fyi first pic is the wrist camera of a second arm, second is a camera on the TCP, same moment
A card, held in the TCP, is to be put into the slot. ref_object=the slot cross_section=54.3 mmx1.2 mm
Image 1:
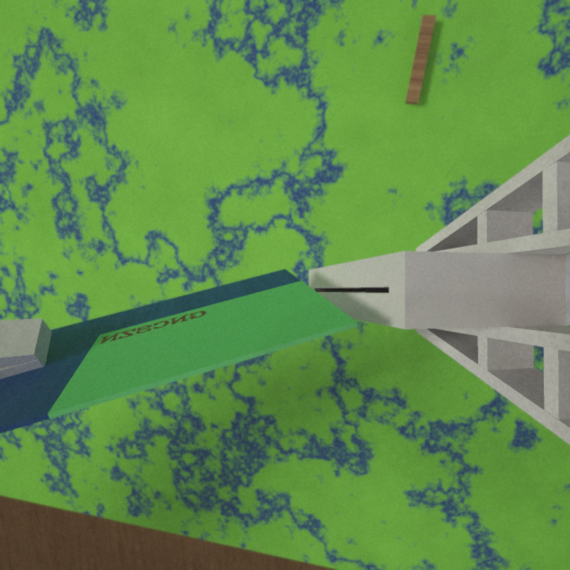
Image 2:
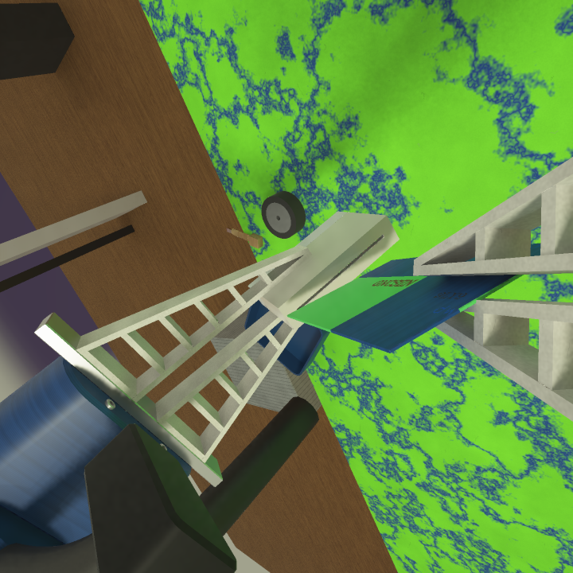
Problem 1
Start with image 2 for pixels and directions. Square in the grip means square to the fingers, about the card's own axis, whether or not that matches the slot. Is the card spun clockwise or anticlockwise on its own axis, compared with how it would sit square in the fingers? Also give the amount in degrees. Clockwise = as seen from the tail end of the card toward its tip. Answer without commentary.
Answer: 27 deg anticlockwise
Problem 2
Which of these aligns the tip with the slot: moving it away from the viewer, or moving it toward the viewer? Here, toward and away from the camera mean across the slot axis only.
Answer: away
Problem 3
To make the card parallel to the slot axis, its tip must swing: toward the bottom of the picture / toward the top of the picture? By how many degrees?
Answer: 8 deg up
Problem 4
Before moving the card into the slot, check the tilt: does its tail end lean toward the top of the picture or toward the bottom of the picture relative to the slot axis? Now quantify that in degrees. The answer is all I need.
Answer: 8 deg up
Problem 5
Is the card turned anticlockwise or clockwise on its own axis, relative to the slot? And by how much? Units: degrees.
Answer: 14 deg clockwise
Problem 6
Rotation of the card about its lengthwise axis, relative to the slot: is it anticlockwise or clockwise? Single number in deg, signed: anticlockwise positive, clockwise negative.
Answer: -14
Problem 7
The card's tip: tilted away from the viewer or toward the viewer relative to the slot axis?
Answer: away
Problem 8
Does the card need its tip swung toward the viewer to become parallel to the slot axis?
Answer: yes
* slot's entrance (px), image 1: [341, 290]
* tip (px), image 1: [312, 289]
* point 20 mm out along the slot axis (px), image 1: [268, 290]
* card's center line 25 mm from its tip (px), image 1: [212, 317]
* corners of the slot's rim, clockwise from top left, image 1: [314, 288], [385, 287], [385, 293], [314, 291]
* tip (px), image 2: [341, 287]
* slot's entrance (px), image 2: [341, 272]
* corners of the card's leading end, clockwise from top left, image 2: [289, 313], [388, 261], [389, 263], [290, 315]
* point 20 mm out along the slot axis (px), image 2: [366, 281]
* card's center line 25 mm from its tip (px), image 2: [366, 288]
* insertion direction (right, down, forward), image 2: [-0.38, -0.22, 0.90]
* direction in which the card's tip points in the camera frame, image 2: [-0.24, -0.01, 0.97]
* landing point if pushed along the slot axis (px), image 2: [329, 282]
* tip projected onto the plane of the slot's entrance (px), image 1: [351, 289]
